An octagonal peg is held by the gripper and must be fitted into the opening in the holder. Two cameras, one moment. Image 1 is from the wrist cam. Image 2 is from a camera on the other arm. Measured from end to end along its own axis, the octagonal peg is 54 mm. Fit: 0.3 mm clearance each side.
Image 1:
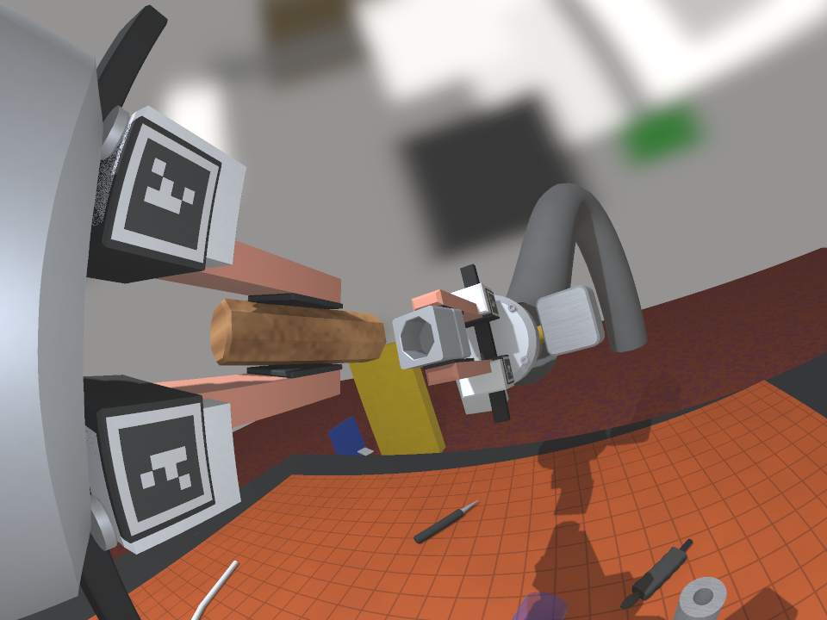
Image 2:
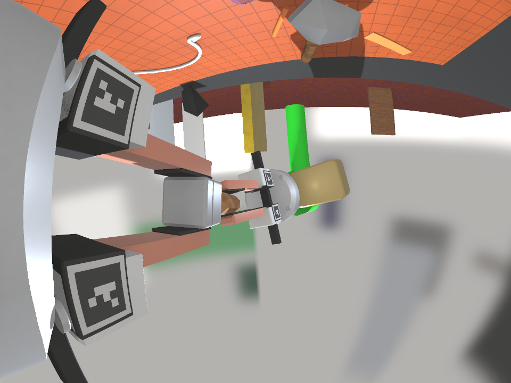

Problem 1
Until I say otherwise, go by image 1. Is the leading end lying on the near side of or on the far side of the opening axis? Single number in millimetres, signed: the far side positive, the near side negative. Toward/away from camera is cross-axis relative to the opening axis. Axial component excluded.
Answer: -0.1
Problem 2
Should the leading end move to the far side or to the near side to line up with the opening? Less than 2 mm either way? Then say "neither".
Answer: neither
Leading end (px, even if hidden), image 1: (370, 338)
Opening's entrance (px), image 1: (416, 338)
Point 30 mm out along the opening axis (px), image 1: (361, 338)
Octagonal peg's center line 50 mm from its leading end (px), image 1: (230, 332)
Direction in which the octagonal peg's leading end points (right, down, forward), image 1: [0.62, 0.08, 0.78]
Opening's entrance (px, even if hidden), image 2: (201, 202)
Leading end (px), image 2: (215, 203)
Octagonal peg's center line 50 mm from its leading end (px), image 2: (231, 204)
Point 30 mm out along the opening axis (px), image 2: (216, 203)
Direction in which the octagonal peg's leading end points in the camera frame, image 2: [-0.09, -0.08, -0.99]
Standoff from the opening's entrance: 25.7 mm
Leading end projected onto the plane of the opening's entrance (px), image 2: (201, 202)
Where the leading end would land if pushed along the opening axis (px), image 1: (416, 338)
